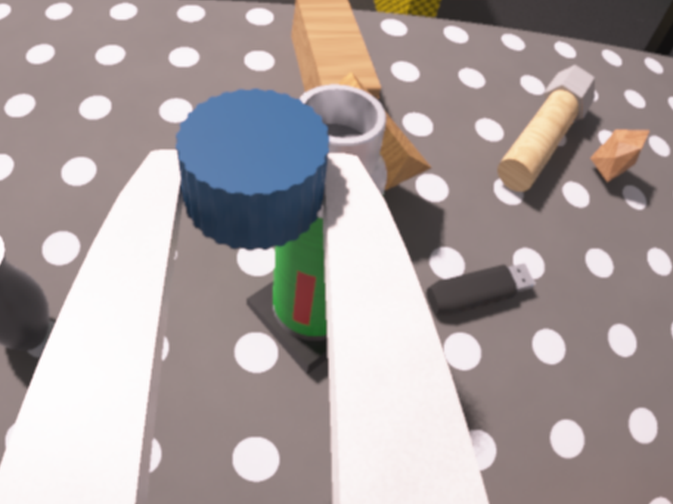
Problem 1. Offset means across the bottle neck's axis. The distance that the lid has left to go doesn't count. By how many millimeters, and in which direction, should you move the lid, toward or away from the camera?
36.3 mm away from the camera

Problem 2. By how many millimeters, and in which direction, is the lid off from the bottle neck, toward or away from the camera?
36.3 mm toward the camera

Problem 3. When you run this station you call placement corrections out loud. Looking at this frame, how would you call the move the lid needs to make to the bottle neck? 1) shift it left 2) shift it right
2

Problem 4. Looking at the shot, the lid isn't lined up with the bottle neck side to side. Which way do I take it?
Right
